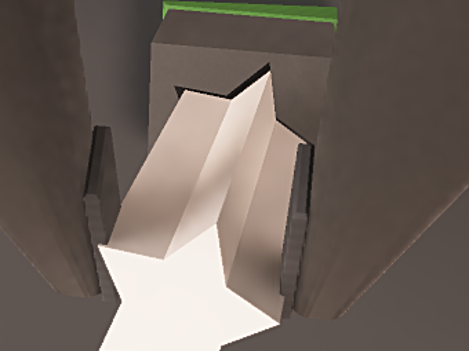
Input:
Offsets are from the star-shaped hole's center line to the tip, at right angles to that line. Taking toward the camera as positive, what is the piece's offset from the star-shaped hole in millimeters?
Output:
3.7 mm
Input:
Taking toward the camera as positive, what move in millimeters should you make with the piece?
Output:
-3.7 mm
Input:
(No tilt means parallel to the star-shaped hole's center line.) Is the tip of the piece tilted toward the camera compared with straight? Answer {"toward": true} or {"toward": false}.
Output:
{"toward": true}
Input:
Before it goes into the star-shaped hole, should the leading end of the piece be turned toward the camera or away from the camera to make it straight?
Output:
away
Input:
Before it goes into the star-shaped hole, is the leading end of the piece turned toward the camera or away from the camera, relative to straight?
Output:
toward
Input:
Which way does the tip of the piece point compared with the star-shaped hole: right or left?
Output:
Right
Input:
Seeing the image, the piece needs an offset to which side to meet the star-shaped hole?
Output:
The left
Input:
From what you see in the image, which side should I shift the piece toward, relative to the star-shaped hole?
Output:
The left
